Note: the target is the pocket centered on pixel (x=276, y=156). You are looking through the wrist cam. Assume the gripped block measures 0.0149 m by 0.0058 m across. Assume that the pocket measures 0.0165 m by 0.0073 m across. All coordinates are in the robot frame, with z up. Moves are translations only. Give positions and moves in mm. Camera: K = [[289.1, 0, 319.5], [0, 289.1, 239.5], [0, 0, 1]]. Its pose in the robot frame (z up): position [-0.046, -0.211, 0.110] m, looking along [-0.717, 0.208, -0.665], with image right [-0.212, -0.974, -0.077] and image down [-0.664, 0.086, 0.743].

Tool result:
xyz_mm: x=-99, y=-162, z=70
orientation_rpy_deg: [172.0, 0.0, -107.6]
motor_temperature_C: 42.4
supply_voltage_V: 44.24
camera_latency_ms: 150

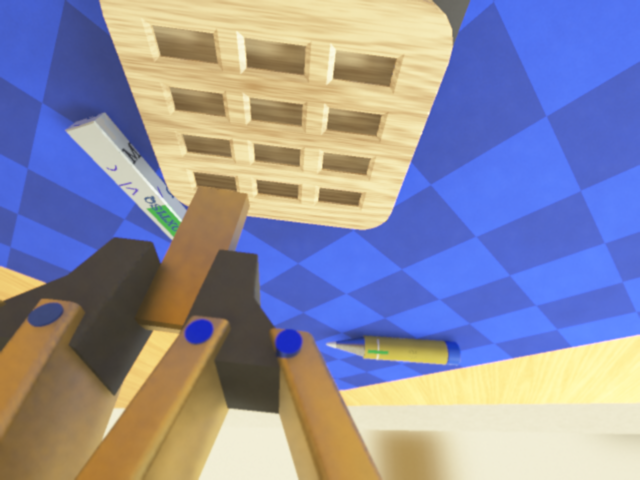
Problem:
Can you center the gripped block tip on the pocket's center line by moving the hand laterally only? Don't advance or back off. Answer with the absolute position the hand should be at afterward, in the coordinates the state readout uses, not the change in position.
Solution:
x=-100, y=-174, z=70
